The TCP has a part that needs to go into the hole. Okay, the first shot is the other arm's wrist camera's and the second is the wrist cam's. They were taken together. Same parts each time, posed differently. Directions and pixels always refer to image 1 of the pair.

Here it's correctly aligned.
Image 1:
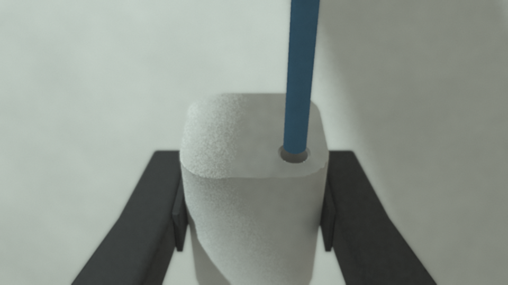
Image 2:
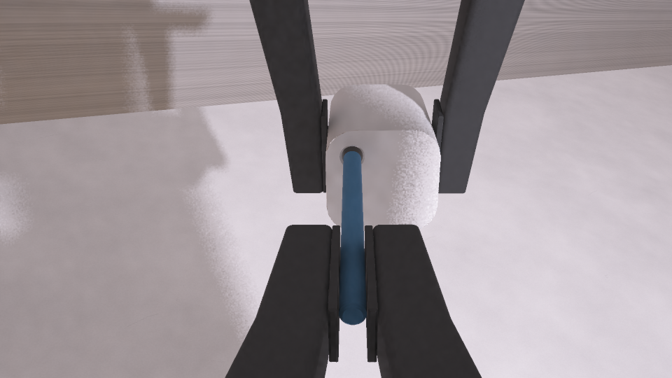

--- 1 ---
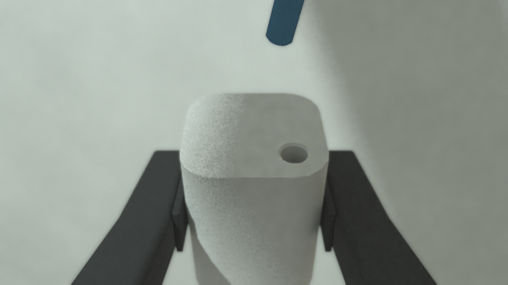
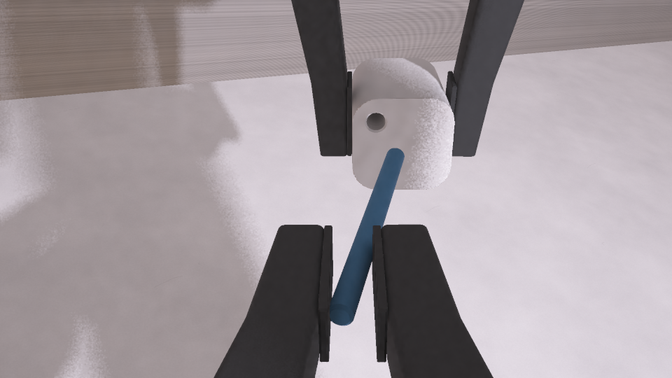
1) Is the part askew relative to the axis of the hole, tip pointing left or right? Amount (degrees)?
12.0 degrees left

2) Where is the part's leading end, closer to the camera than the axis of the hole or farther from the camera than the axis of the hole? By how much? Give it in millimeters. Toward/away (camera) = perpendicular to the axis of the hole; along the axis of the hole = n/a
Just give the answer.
1.6 mm closer

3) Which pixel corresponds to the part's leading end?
[278, 41]

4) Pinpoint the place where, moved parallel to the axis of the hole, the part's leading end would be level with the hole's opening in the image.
[273, 156]

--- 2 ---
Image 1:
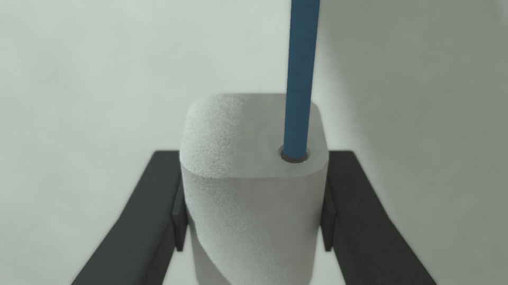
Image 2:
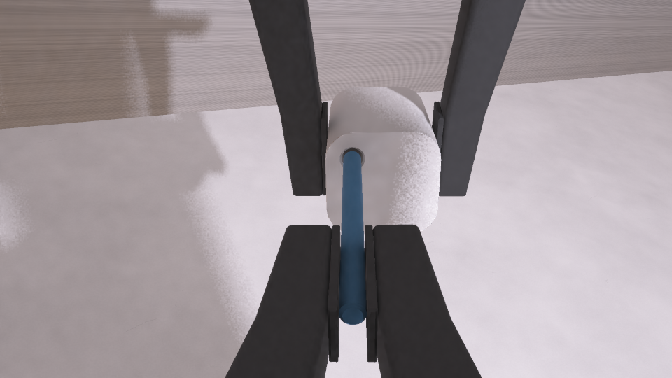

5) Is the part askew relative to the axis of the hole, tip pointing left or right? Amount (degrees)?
0.0 degrees

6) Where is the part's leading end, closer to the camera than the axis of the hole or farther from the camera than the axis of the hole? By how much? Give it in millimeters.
0.2 mm closer

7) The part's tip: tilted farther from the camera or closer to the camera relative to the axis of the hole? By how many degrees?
0.6 degrees closer

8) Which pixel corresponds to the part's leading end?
[294, 152]

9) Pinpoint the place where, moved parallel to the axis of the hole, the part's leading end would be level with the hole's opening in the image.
[294, 153]

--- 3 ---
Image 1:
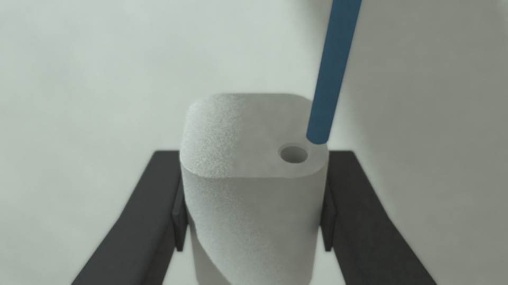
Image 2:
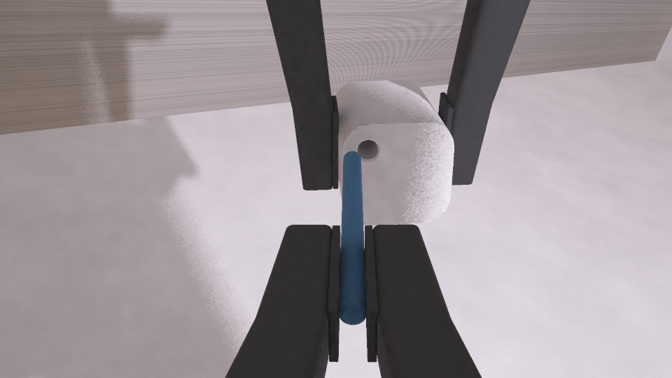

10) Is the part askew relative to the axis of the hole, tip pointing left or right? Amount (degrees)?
4.9 degrees left

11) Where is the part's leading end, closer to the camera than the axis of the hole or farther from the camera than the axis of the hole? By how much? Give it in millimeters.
1.5 mm farther

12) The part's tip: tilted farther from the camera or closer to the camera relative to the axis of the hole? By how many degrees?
1.5 degrees closer

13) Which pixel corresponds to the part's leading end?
[316, 139]

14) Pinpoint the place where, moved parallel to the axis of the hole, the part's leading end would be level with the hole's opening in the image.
[315, 149]

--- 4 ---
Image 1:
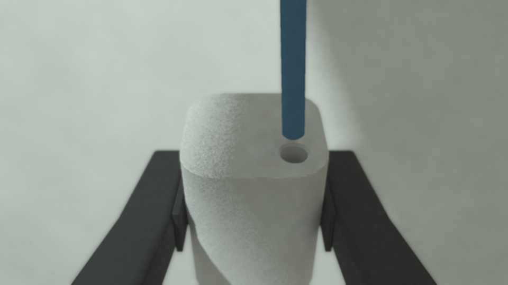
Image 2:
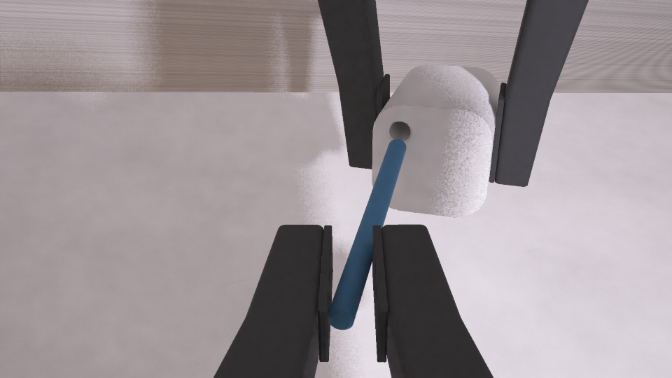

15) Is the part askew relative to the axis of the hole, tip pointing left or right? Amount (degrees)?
3.4 degrees right

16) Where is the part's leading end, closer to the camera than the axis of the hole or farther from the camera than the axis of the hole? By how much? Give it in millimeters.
2.8 mm farther

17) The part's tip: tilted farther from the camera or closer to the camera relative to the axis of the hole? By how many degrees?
4.8 degrees closer

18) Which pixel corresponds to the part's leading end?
[293, 135]

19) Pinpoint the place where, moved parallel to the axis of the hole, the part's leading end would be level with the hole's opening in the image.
[292, 143]

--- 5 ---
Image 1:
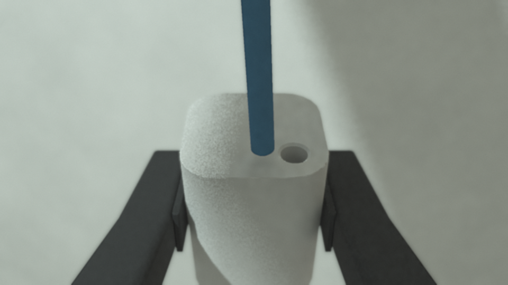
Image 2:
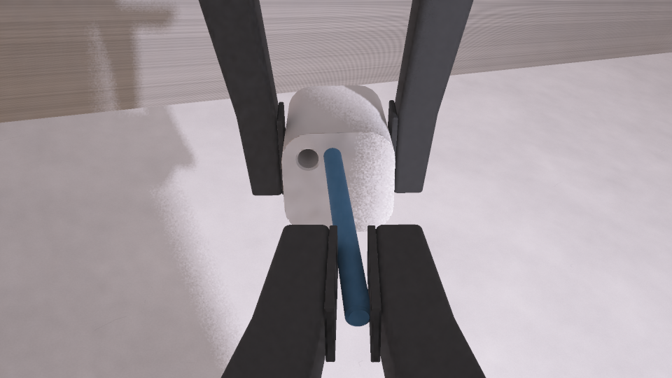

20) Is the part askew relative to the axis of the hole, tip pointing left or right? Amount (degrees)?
2.9 degrees right

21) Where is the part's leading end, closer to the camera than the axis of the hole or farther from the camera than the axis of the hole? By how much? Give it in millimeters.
2.5 mm closer

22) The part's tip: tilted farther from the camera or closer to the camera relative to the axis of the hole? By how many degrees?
0.5 degrees closer

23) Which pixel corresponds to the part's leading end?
[262, 150]

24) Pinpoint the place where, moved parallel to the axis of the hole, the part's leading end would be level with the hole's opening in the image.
[262, 159]
